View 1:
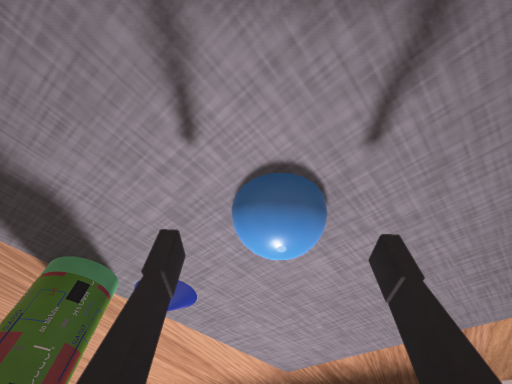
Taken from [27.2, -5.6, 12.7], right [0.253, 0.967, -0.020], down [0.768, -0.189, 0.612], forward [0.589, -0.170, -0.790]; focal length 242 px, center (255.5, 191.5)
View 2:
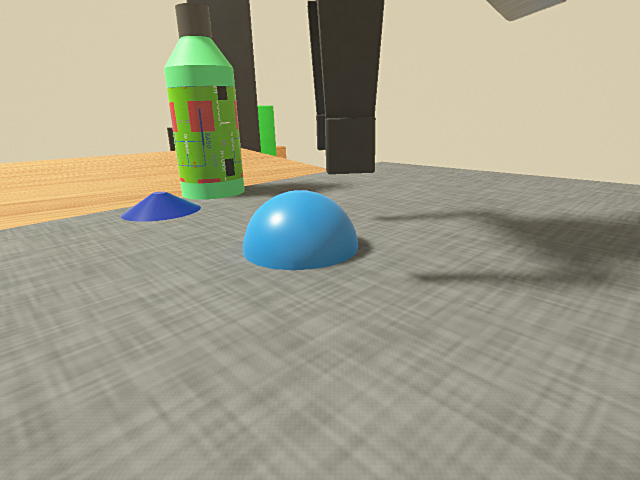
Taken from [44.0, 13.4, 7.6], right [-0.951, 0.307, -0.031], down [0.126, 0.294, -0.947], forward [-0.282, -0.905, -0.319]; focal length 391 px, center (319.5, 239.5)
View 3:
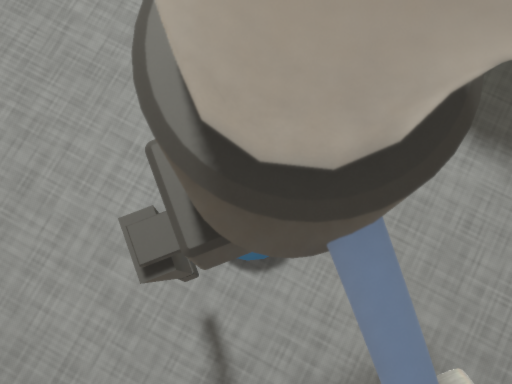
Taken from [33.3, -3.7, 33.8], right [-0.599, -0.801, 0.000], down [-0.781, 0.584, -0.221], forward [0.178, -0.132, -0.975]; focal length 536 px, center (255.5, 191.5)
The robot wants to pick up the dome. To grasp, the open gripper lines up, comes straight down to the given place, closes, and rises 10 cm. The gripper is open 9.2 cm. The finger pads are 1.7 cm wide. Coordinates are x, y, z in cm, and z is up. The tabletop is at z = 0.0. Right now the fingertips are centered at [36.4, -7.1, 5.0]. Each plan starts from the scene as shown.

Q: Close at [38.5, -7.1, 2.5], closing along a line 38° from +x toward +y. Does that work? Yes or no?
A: No

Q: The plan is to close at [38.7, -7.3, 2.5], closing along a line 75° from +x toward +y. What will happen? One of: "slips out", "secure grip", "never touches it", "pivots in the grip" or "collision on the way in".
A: slips out
